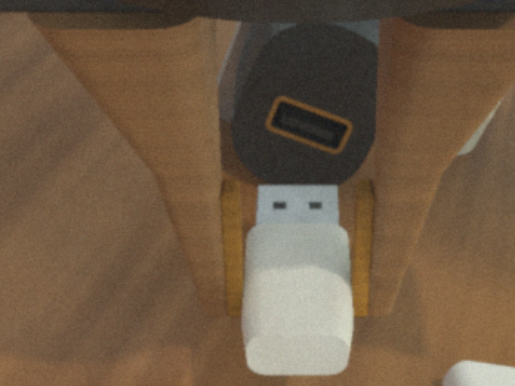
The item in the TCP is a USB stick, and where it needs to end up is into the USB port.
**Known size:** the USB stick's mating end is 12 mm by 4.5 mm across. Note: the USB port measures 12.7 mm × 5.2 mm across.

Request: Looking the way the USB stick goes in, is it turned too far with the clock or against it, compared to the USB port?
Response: Against it

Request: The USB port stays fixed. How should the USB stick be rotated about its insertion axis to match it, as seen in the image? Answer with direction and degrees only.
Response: clockwise 22 degrees

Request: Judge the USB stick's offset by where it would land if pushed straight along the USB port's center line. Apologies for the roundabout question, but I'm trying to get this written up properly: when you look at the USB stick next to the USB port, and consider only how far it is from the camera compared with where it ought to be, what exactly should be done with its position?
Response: Move it farther from the camera

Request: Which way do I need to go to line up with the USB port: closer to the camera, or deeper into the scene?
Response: Deeper into the scene.

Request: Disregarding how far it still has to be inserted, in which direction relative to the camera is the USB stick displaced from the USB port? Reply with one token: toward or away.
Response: toward

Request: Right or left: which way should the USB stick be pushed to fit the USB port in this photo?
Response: It should be pushed to the right.

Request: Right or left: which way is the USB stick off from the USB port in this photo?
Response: It's off to the left.

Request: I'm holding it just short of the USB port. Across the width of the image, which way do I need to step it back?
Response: To the right.
